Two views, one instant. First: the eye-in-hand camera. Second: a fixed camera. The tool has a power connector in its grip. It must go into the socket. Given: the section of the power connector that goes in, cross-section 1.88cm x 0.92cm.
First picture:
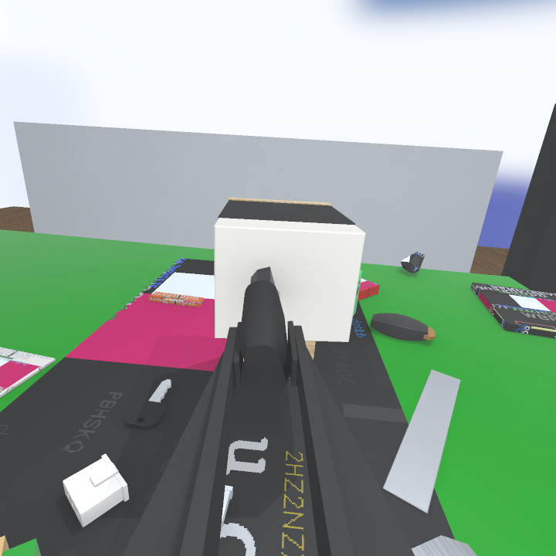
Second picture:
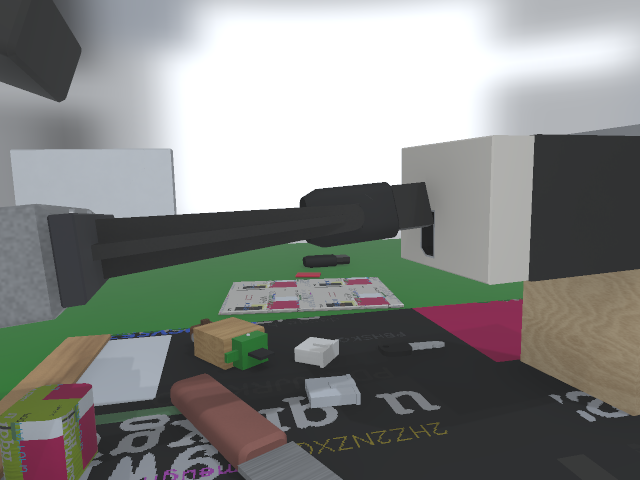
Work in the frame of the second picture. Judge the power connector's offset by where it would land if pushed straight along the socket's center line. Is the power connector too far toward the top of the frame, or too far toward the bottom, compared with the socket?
Too far toward the top
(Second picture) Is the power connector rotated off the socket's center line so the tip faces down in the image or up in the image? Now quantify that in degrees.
4° up
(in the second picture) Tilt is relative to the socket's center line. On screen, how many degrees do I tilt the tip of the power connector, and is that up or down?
4°, down
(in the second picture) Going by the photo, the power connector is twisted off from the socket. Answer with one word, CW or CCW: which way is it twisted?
CCW
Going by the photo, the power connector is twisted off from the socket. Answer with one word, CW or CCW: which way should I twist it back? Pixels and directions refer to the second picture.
CW
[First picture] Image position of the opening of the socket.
(266, 312)
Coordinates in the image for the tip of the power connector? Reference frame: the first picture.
(265, 287)
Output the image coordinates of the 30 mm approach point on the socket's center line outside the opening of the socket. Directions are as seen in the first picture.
(268, 347)
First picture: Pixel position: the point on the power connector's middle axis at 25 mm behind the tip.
(265, 317)
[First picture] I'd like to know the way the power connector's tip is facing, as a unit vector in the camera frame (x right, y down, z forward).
[-0.03, -0.41, 0.91]
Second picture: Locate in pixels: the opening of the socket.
(427, 233)
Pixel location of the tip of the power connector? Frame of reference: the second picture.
(424, 205)
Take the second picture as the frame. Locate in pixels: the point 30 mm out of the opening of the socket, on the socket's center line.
(365, 237)
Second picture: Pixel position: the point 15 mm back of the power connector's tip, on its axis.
(394, 209)
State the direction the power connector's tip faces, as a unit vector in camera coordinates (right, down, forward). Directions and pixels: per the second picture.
[0.94, -0.13, 0.31]
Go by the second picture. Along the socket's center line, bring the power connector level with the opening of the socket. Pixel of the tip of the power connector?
(426, 205)
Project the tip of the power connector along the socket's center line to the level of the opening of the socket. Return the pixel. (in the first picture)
(265, 287)
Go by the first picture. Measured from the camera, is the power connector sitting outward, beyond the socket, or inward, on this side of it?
Inward
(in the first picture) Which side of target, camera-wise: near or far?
Near.
